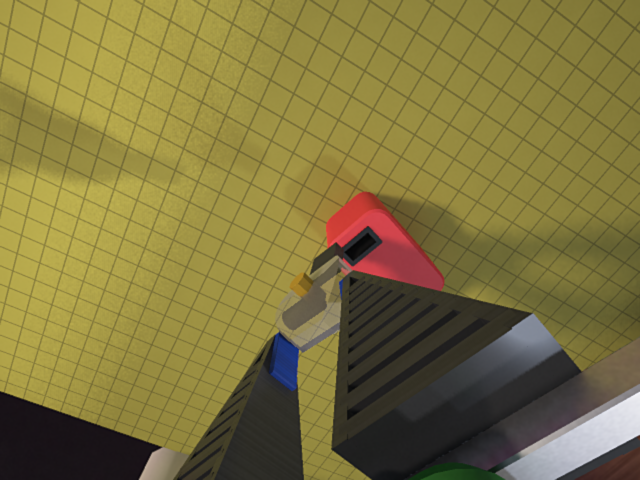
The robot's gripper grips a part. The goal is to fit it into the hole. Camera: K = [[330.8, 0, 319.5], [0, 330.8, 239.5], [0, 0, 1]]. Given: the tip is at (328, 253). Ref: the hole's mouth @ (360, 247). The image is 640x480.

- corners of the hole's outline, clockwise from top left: (344, 252), (367, 232), (376, 241), (353, 261)
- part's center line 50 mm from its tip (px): (316, 312)
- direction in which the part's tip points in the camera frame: [0.12, -0.45, 0.88]
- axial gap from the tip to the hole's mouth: 21 mm
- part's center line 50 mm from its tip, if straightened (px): (333, 302)
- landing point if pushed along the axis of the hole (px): (327, 239)

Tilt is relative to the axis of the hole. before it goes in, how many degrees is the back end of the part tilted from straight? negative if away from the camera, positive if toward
-4°

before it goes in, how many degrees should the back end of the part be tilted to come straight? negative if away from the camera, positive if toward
+4°

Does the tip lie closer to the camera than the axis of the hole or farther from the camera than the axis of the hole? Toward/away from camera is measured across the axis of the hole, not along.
closer

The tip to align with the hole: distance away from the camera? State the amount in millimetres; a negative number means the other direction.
9

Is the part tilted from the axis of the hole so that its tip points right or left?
right

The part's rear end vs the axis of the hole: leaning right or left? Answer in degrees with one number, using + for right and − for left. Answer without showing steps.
-9

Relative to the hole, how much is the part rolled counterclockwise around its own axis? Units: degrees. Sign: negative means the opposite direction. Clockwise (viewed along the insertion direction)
1
